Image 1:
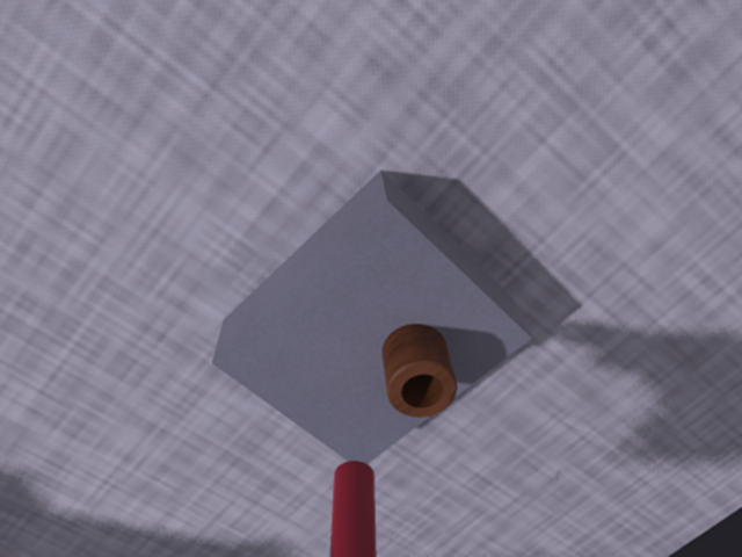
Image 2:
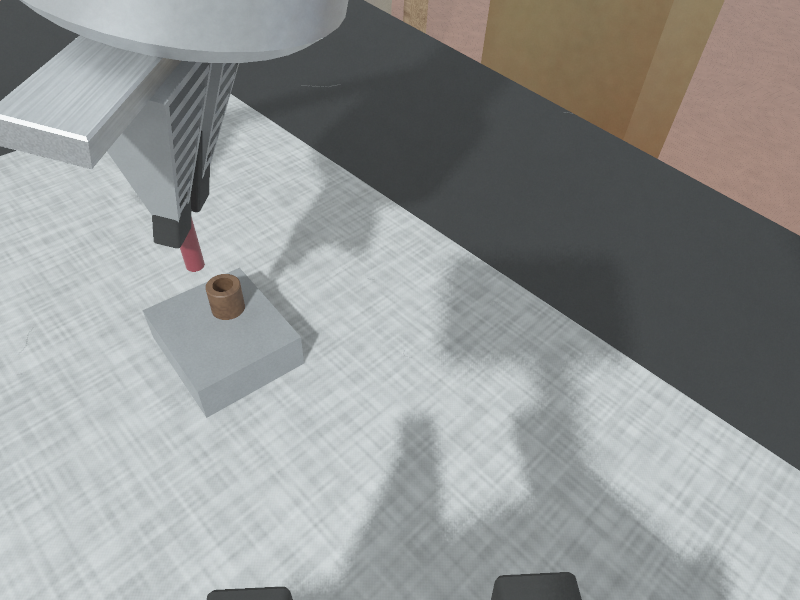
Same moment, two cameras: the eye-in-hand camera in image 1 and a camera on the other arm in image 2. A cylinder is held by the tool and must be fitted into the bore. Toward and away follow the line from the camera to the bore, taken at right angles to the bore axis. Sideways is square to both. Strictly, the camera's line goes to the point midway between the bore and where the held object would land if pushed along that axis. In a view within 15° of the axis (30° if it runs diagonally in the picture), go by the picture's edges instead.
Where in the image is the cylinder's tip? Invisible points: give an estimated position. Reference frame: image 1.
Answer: (354, 473)
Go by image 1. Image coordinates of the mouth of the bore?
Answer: (422, 391)
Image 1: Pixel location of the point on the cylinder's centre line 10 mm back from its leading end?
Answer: (353, 528)
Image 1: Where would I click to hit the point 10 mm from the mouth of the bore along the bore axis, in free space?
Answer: (429, 429)
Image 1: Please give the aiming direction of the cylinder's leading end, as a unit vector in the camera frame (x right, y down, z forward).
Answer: [0.00, -0.48, 0.88]
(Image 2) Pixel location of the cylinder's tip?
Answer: (195, 266)
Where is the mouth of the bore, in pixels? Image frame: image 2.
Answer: (222, 284)
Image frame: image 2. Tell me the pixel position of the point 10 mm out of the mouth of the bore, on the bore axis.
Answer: (218, 265)
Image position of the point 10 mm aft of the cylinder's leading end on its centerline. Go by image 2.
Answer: (189, 244)
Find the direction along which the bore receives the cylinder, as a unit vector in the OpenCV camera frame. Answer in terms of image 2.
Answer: [-0.05, 0.69, 0.72]
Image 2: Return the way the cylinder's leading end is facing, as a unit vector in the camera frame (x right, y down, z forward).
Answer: [-0.05, 0.66, 0.75]
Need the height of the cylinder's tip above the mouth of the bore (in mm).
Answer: 21.0
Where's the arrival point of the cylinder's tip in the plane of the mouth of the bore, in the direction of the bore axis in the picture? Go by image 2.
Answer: (207, 309)
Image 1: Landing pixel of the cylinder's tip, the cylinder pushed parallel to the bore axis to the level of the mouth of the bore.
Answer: (350, 386)
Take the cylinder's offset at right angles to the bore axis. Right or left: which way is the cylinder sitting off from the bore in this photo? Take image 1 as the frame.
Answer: left
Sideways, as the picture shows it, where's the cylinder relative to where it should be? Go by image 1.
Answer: Too far left
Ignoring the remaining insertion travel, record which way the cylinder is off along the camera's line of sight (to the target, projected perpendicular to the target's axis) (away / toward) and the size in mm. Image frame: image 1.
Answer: Toward, 2.9 mm
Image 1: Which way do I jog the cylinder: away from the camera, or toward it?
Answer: away
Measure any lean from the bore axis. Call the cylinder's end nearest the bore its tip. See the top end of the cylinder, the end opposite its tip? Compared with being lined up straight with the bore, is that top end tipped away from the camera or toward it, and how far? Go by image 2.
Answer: Toward the camera, 2 degrees.
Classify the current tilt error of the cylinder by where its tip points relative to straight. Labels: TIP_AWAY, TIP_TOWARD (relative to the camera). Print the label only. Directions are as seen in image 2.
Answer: TIP_AWAY
